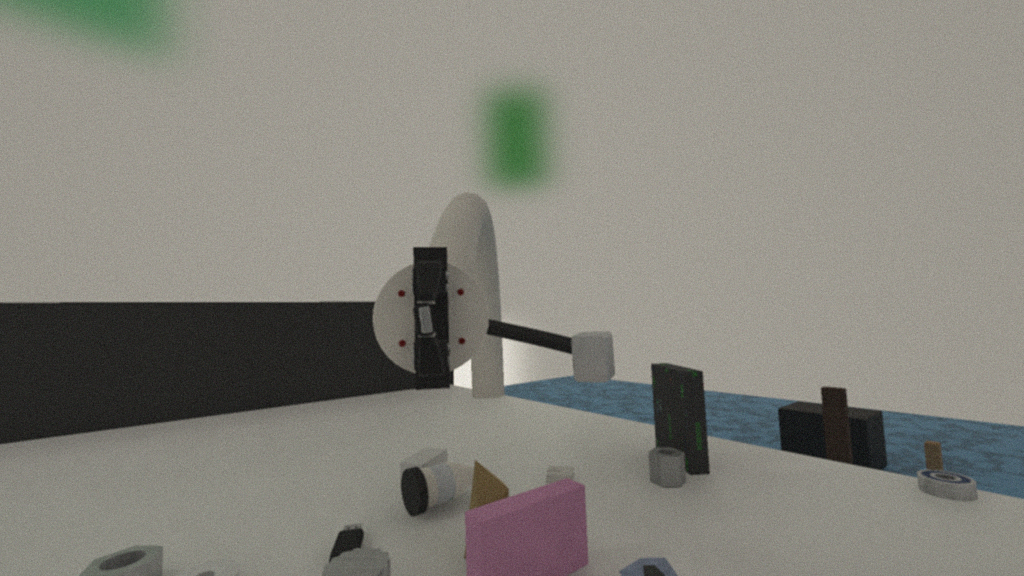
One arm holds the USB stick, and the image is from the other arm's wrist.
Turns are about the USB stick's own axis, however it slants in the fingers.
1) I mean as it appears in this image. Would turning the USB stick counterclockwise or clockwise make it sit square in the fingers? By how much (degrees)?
clockwise, 7°
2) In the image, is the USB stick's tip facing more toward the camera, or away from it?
toward
